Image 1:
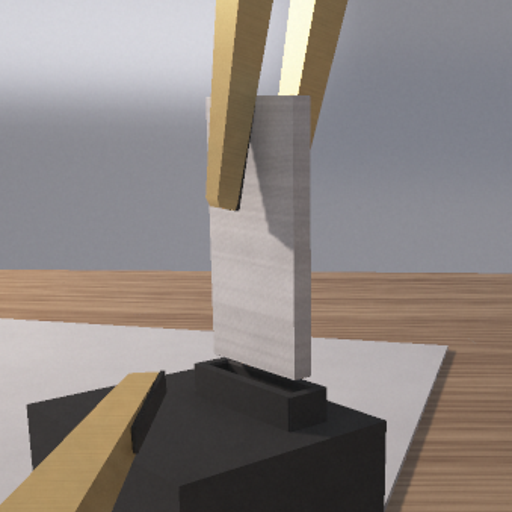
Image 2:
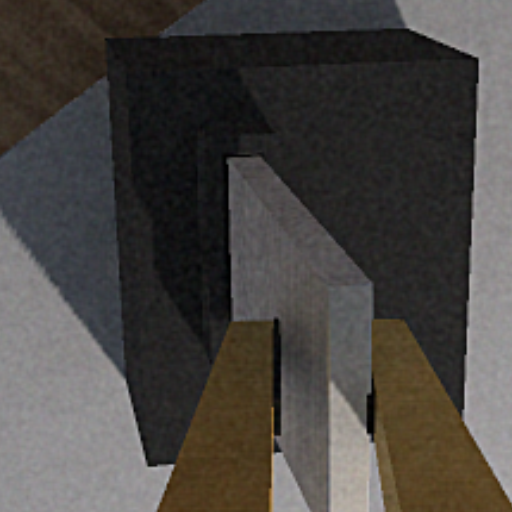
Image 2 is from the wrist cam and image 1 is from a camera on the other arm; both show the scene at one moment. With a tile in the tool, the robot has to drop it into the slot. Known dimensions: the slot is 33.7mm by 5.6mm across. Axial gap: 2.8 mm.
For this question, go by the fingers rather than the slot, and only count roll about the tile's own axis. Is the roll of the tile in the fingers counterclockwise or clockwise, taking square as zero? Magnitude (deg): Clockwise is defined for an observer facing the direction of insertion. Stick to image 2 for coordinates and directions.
0 deg
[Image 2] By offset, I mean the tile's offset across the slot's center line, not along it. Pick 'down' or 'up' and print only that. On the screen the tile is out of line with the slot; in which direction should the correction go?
down
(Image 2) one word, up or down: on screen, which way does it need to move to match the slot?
down
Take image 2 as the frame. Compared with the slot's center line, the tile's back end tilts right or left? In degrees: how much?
0 deg
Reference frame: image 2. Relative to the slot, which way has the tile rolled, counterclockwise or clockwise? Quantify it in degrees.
0 deg
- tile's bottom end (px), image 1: (260, 365)
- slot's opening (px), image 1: (257, 375)
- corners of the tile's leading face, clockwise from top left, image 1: (214, 354), (230, 350), (310, 376), (294, 380)
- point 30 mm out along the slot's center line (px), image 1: (255, 258)
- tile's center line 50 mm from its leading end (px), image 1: (256, 164)
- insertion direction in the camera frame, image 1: [-0.01, 0.96, 0.27]
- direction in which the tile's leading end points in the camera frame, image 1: [-0.01, 0.96, 0.27]
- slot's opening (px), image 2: (244, 254)
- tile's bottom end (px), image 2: (245, 255)
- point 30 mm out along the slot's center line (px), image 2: (282, 315)
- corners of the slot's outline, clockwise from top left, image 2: (225, 156), (259, 154), (263, 346), (230, 349)
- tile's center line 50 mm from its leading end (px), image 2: (317, 369)
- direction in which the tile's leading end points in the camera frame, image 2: [-0.24, -0.34, 0.91]
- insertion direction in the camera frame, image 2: [-0.24, -0.34, 0.91]
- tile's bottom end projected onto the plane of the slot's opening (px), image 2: (242, 250)
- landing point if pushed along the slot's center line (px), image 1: (260, 375)
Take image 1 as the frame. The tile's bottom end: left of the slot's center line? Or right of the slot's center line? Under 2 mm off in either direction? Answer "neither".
neither
